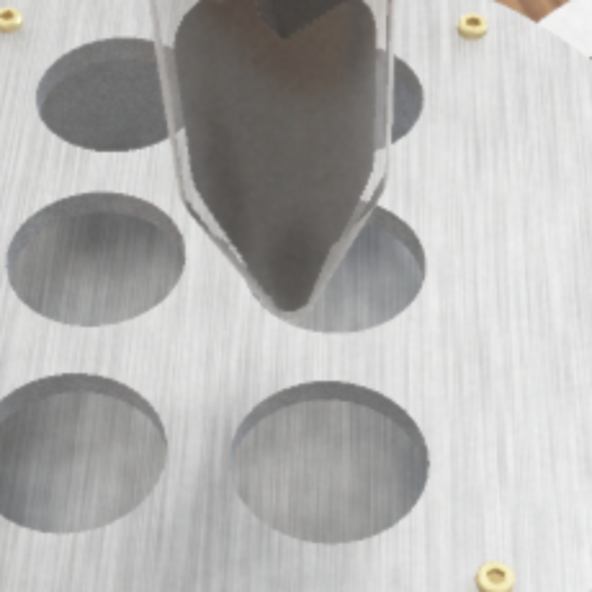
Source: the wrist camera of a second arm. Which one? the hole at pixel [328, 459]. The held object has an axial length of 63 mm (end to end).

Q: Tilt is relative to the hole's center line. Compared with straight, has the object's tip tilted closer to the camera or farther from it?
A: Farther from the camera.

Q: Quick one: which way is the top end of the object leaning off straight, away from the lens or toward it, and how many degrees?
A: Toward the lens, 2°

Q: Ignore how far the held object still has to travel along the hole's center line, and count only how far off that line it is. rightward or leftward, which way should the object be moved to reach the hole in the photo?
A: rightward

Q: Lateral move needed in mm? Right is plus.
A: 5.6 mm

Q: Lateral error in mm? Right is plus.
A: -5.6 mm

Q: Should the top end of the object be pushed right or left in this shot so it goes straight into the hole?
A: Right.

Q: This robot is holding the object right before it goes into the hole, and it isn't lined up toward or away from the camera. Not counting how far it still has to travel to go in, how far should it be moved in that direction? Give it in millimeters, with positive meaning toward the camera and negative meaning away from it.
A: +14.5 mm

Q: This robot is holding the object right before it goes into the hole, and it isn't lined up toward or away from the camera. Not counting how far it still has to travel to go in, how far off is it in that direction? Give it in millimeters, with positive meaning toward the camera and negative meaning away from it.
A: -14.5 mm
